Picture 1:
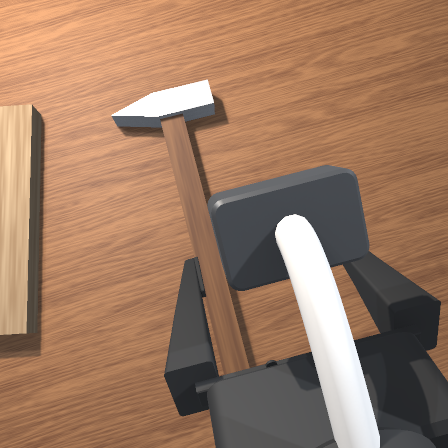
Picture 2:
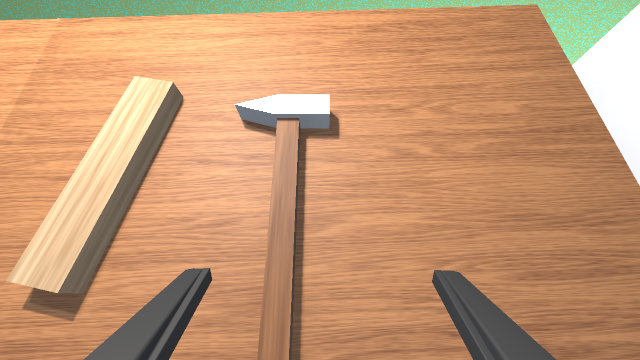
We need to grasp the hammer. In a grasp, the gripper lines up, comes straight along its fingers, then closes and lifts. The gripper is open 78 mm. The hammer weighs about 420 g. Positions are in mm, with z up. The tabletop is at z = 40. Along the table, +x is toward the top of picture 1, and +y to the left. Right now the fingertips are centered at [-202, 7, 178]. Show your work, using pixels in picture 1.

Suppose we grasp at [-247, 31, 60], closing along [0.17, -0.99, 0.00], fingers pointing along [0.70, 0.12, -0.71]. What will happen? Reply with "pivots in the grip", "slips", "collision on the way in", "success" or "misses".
Open fingertips: [178, 327] and [268, 311]
Their height above the table: 20 mm
Way in: clear.
The fingers overlap it by 1 mm from their tips.
They meet a corner or a slope.
That's too steep for friction to hold.
Answer: slips
